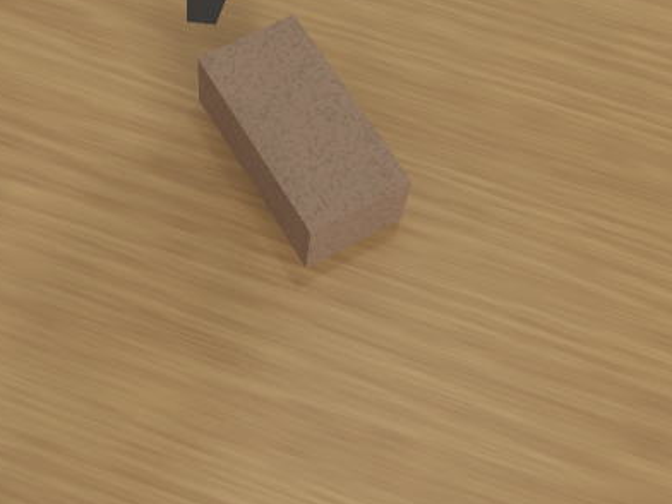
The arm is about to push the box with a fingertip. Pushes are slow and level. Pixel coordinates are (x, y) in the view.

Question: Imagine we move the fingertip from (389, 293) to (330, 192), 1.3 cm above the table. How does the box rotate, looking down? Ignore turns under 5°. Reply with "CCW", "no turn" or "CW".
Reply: no turn

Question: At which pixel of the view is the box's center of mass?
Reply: (299, 138)
